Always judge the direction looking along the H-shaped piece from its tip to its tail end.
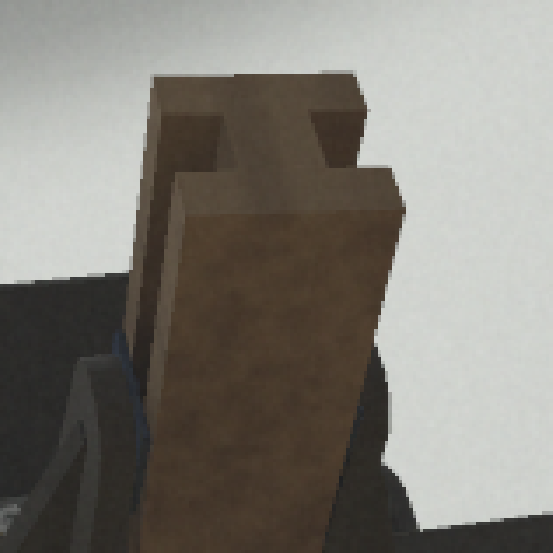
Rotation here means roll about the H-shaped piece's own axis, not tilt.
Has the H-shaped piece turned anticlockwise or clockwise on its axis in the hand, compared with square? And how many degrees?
Clockwise, 5 degrees
